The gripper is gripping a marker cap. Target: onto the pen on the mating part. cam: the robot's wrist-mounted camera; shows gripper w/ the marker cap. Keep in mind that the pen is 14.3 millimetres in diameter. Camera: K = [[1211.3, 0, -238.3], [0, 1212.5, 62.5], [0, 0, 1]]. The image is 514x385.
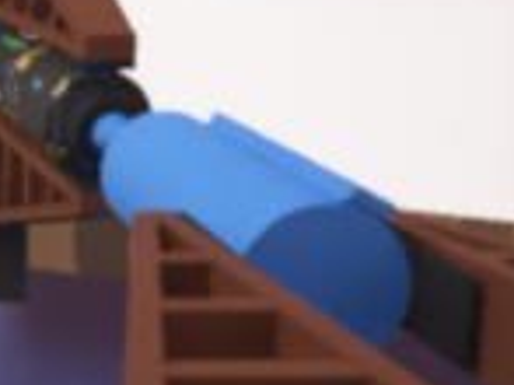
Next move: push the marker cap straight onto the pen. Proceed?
Yes. It's lined up and straight, so guide it straight on.
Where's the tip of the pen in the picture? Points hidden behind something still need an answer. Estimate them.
(123, 141)
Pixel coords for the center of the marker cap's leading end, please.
(163, 171)
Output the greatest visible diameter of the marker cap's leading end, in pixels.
128
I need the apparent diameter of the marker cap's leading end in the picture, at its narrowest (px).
120
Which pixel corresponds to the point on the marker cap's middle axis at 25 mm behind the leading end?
(225, 217)
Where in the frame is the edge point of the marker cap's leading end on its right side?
(226, 171)
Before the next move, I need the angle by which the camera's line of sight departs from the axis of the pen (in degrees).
21
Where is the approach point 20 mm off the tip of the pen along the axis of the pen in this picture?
(162, 170)
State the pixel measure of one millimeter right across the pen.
5.9
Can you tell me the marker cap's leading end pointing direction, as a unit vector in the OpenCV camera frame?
[0.00, -0.15, 0.99]
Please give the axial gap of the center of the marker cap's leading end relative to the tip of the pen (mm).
21
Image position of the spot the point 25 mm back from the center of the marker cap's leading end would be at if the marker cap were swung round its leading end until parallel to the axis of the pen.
(225, 217)
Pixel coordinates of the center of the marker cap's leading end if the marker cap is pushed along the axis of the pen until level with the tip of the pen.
(123, 141)
